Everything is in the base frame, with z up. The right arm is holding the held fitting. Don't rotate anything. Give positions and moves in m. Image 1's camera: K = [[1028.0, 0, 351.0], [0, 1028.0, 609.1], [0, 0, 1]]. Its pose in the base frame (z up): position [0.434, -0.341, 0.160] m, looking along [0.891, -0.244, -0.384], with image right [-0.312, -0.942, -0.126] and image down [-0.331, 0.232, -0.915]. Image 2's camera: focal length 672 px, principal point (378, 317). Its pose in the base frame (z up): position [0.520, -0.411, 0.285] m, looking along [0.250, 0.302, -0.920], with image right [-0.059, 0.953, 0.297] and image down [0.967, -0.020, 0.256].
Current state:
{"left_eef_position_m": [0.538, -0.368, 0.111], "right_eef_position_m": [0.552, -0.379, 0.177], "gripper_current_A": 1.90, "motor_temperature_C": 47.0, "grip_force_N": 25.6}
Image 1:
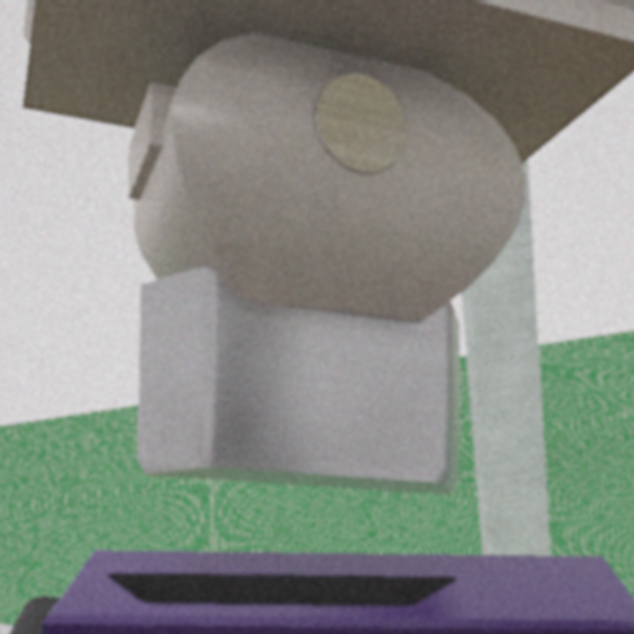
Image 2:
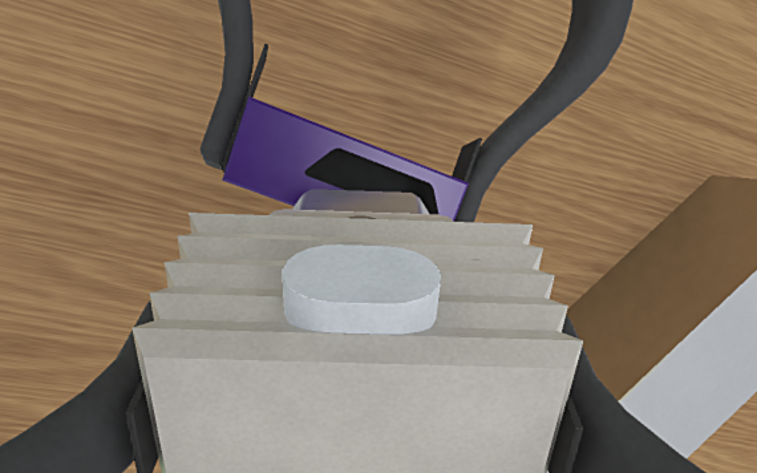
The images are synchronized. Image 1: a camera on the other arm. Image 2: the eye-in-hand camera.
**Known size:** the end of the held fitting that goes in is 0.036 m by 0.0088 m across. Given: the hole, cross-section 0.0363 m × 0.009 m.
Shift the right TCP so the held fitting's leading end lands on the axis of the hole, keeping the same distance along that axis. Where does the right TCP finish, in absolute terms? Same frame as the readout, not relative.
[0.547, -0.374, 0.178]
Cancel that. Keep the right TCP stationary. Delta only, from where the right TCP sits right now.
[0.000, 0.000, 0.000]
